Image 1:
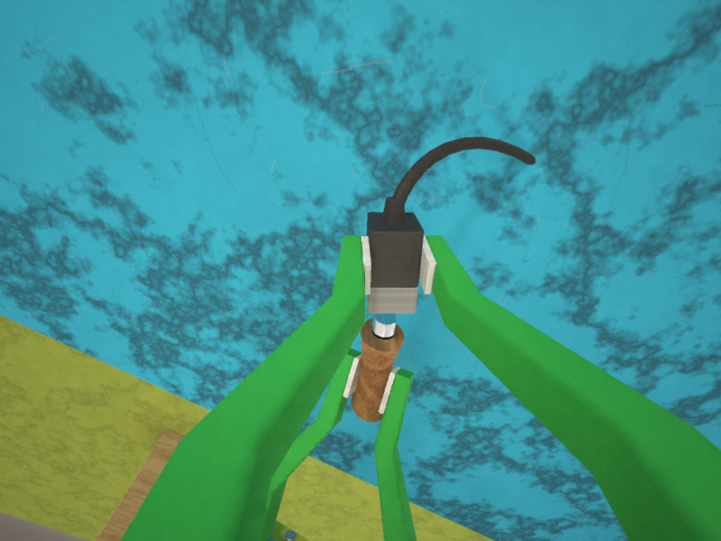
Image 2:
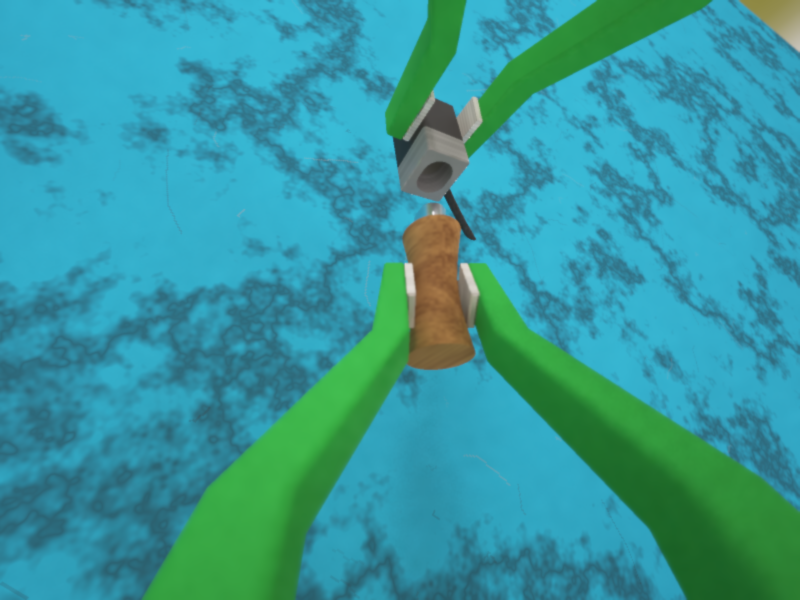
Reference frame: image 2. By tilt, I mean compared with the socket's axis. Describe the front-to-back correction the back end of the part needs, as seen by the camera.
Leaning away from the camera
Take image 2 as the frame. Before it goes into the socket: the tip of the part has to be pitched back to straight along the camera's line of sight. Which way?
Toward the lens
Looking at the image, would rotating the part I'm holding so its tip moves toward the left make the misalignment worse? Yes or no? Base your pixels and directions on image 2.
No
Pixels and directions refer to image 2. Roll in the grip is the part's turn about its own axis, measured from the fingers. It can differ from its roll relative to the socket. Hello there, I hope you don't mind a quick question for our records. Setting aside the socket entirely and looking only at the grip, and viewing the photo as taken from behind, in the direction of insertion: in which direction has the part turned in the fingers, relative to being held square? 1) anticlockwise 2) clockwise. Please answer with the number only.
2
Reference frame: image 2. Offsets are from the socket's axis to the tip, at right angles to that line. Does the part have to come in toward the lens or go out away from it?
in
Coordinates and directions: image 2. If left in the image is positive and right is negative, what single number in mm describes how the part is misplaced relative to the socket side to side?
+3.3 mm
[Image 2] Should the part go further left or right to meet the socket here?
right
